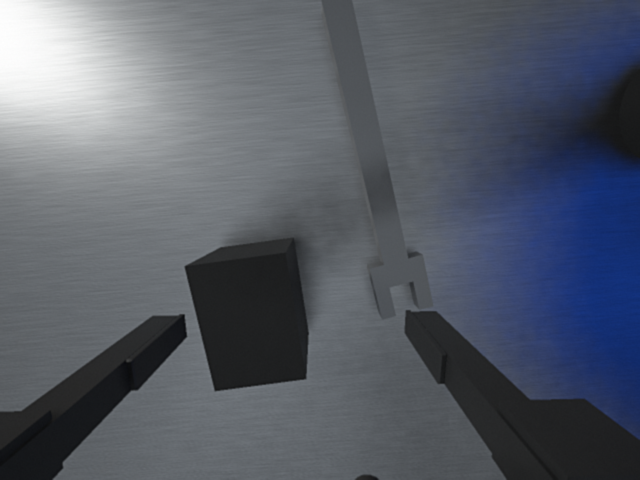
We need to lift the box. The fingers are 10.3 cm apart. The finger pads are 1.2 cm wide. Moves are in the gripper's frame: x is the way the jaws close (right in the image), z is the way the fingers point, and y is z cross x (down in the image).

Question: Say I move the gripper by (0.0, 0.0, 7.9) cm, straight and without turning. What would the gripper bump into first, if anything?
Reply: The box

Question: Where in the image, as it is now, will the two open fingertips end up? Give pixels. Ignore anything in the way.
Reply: (239, 273) and (368, 271)

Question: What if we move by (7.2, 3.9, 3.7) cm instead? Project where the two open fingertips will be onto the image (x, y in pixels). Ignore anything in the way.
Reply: (333, 348) and (489, 345)

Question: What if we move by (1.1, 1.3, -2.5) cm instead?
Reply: (185, 390) and (455, 385)
